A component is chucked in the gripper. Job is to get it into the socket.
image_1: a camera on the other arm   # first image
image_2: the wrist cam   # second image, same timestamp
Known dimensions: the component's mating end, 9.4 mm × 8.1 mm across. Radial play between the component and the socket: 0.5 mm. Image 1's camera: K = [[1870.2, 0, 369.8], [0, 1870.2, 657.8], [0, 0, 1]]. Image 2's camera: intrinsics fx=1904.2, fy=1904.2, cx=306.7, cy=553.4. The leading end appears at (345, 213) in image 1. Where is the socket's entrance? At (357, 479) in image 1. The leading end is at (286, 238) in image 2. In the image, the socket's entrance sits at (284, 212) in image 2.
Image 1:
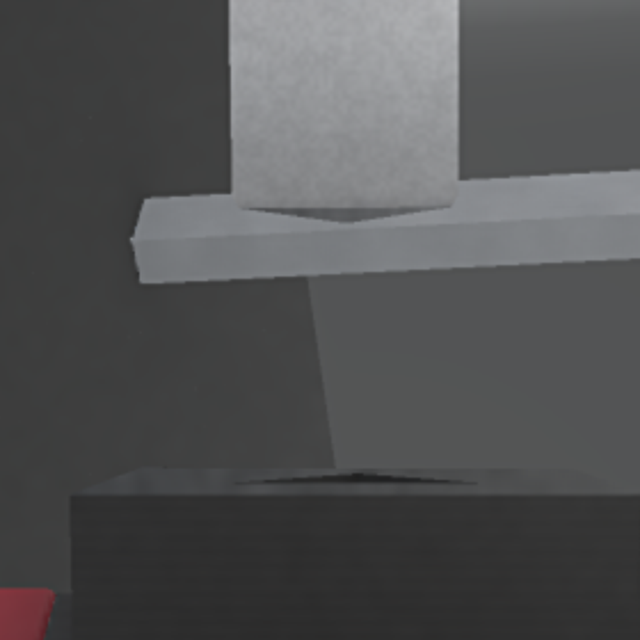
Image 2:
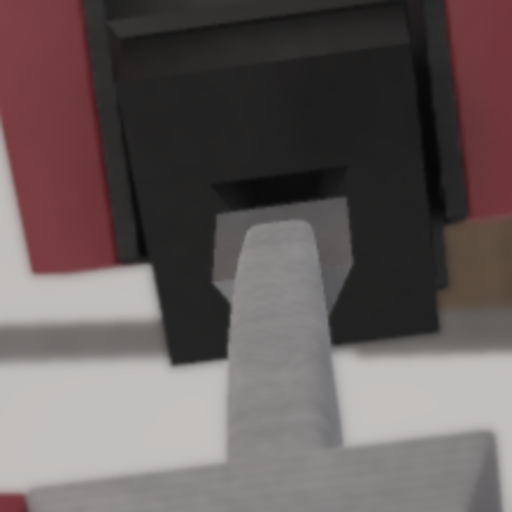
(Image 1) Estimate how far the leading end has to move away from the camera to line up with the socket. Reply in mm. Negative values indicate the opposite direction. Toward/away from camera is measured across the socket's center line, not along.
3
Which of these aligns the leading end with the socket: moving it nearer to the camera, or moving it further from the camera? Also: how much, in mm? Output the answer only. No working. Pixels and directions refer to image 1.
further, 3 mm
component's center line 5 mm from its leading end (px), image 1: (344, 93)
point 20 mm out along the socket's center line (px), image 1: (358, 22)
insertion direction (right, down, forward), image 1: [0.00, 0.99, 0.14]
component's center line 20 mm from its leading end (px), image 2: (289, 358)
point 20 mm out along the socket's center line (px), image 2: (284, 319)
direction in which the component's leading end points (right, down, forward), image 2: [-0.02, -0.52, 0.85]
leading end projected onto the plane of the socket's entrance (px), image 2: (286, 181)
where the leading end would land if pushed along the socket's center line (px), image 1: (345, 482)
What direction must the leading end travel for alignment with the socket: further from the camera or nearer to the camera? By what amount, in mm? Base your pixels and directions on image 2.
further, 3 mm
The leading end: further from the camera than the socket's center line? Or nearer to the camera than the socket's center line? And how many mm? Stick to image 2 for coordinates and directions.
nearer, 3 mm
